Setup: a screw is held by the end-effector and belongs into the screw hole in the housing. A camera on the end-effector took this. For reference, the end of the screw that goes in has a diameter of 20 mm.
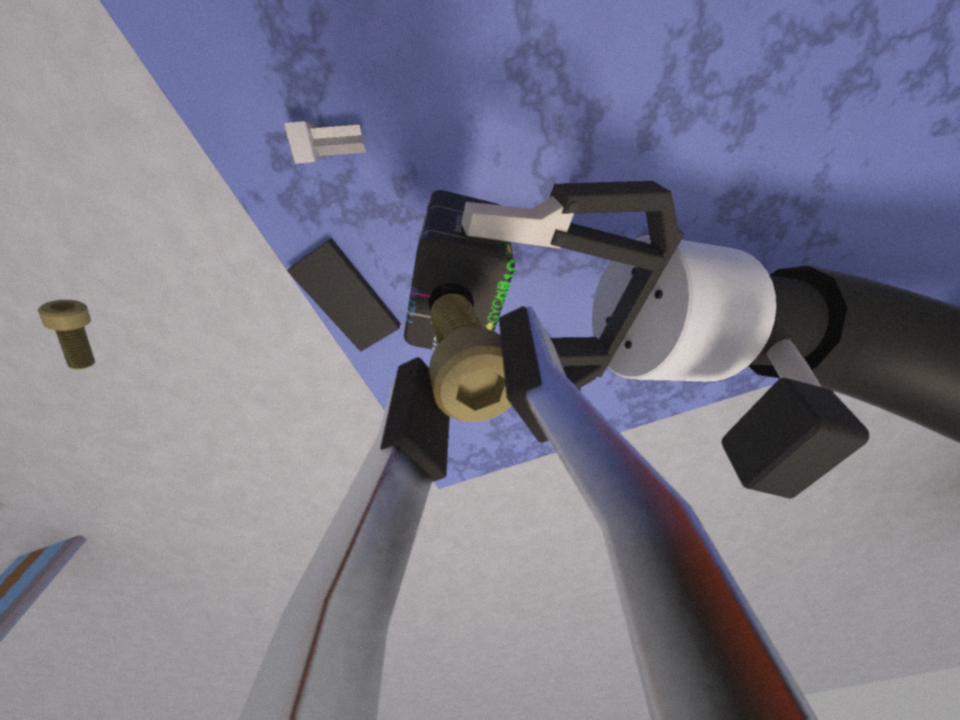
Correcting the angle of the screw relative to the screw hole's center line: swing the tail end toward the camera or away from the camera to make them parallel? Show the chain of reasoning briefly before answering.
Tip at (451, 313)
50 mm back along its center line: (474, 372)
If it were straight, that would be at (446, 387)
The difference has a component of 14.4 px toward the camera
At about 2.11 px/mm, that's 14.4 / 2.11 = 6.8 mm
Its tail end leans asin(6.8 / 50) = 8° that way, so its tip points away from the camera
Answer: Away
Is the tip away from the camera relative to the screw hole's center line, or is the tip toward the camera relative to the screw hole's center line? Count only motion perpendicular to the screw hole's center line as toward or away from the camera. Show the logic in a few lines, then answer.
Tip at (451, 313), screw hole at (451, 303)
Gap along the axis ≈ 6.5 mm
Pushed straight in, it lands at (451, 305)
Its miss has a component of 2.1 px away from the camera
Scale that way ≈ 1.85 px/mm
Offset = 2.1 / 1.85 = 1.1 mm
Answer: Away
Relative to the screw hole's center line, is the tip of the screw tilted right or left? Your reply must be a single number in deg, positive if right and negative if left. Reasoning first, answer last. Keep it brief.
Tip at (451, 313)
50 mm back along its center line: (474, 372)
If it were straight, that would be at (446, 387)
The difference has a component of 26.6 px right
At about 2.8 px/mm, that's 26.6 / 2.8 = 9.5 mm
Its tail end leans asin(9.5 / 50) = 11° that way, so its tip points left
Answer: -11
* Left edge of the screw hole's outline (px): (428, 301)
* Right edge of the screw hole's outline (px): (474, 305)
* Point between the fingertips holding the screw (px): (473, 359)
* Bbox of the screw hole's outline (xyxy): [428, 283, 474, 322]
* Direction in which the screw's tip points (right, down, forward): [-0.20, -0.52, 0.83]
